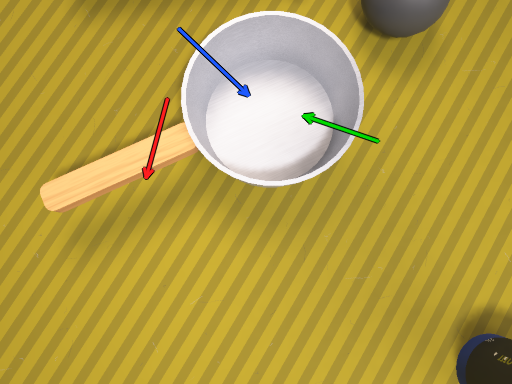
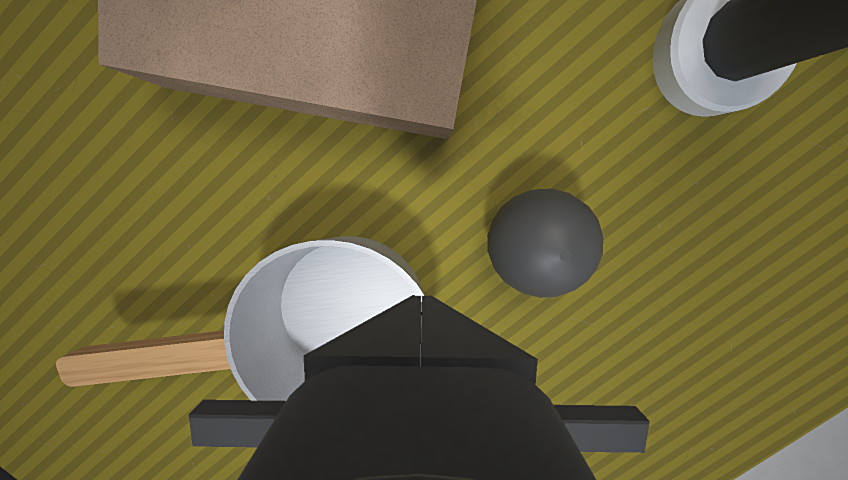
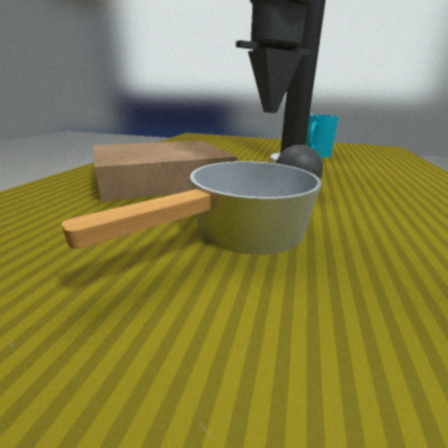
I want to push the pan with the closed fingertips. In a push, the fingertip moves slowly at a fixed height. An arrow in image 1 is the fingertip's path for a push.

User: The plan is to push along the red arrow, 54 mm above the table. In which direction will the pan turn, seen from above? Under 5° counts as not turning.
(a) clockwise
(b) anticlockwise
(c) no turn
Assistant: b
